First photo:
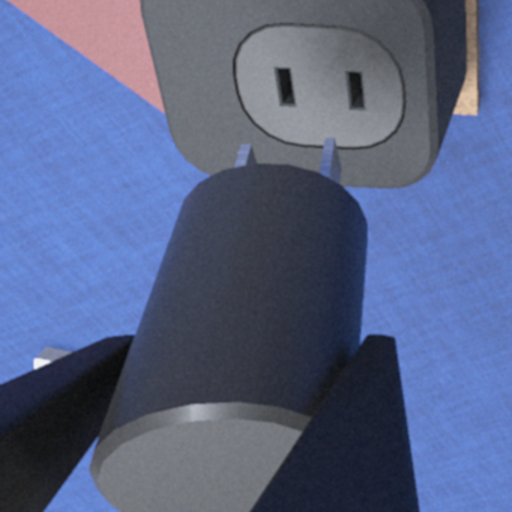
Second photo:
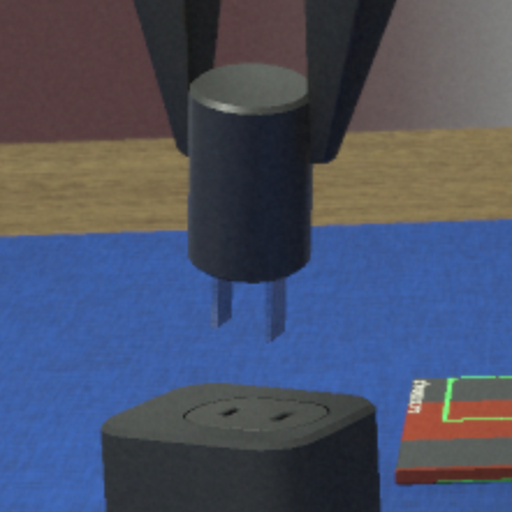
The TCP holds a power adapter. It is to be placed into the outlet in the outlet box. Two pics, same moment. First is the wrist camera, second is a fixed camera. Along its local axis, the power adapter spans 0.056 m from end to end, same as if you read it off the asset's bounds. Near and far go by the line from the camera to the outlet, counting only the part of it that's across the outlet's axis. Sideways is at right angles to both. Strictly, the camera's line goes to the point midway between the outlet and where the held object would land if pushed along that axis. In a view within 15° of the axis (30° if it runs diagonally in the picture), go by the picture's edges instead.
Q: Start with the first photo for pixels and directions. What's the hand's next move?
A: Tilt the power adapter's tail end 14 deg left, pivoting on its tip. Twist it 3 deg clockwise, as seen from its tail end. Move the power adapter 2.8 mm left and 2.0 mm towards the camera. Then push it straight in.
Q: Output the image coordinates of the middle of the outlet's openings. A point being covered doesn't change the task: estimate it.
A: (320, 89)
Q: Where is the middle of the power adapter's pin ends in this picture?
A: (293, 154)
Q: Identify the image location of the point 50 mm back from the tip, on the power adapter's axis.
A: (235, 433)
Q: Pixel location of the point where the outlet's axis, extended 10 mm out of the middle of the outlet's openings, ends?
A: (302, 112)
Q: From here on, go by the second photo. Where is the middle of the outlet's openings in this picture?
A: (256, 413)
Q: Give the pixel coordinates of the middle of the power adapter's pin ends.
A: (248, 330)
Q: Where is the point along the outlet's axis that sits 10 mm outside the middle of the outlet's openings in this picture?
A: (254, 367)
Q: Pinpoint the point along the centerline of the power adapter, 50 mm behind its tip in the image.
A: (252, 111)
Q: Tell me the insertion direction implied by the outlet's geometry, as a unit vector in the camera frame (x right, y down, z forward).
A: [0.04, 0.98, 0.21]
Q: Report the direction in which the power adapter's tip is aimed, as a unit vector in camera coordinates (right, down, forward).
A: [-0.05, 0.90, 0.43]
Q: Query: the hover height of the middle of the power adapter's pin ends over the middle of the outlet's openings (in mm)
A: 18.9 mm
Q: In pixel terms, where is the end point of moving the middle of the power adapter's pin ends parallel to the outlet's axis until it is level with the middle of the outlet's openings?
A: (252, 417)
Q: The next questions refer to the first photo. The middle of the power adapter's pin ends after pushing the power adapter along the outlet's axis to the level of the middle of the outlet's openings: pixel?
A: (328, 105)
